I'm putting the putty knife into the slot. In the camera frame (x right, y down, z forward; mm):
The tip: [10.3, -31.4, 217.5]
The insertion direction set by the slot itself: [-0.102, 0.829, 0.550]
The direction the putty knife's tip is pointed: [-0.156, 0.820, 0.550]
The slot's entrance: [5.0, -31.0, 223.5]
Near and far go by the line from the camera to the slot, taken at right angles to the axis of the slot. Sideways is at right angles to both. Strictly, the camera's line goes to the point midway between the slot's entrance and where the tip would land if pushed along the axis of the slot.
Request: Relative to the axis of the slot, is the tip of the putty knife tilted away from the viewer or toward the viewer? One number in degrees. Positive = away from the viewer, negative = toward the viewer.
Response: 0
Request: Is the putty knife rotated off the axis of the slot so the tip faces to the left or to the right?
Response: left
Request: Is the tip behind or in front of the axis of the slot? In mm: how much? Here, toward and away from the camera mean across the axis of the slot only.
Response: 4.3 mm in front
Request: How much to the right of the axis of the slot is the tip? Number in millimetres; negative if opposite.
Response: 5.3
